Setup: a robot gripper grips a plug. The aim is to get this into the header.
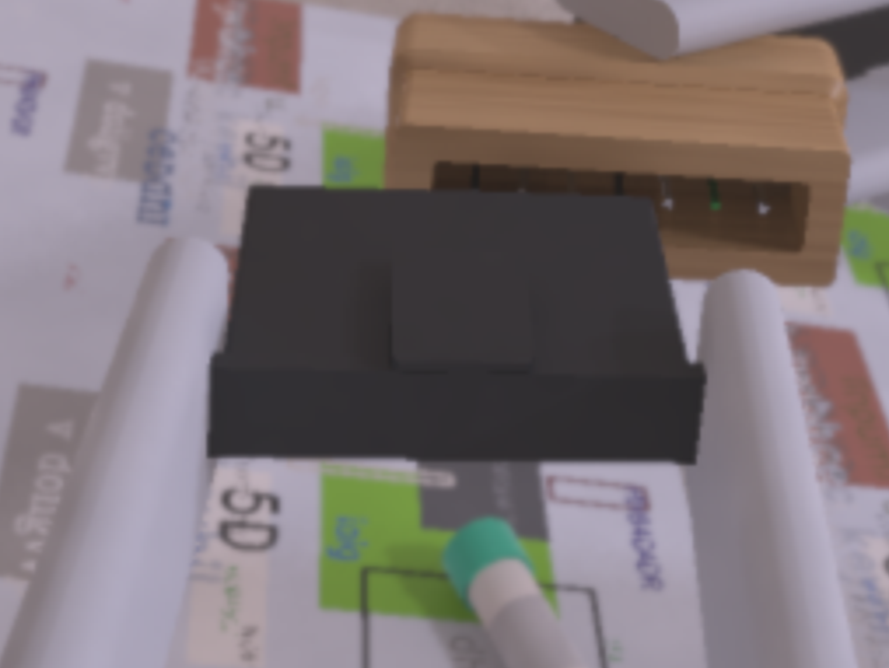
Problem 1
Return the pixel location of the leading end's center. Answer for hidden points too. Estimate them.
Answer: [450, 225]

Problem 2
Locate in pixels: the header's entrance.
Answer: [620, 208]

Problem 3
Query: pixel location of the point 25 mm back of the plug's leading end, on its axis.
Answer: [458, 394]

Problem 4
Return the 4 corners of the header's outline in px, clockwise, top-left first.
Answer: [432, 160], [811, 183], [802, 254], [428, 233]

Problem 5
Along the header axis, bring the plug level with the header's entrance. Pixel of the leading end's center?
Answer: [455, 174]

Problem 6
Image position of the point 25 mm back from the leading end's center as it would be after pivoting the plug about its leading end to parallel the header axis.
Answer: [435, 385]

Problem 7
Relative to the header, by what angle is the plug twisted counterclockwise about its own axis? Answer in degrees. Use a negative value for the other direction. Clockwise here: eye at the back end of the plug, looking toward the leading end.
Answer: -0.3

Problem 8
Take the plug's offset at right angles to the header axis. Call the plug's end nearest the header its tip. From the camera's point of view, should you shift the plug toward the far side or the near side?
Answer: The far side

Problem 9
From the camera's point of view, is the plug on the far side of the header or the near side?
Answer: The near side

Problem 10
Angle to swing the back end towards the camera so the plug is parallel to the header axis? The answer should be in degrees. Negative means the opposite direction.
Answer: 1.6

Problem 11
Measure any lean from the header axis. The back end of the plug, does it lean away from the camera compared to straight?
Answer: Yes

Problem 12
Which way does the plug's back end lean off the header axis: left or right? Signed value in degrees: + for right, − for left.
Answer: 3.6

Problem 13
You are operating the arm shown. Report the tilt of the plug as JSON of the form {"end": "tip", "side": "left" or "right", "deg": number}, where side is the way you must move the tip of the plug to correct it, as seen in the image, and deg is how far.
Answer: {"end": "tip", "side": "right", "deg": 3.6}

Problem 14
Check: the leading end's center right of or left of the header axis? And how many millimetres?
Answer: Left, 14 mm

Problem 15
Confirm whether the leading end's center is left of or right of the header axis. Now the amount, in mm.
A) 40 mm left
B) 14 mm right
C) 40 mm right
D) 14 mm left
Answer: D
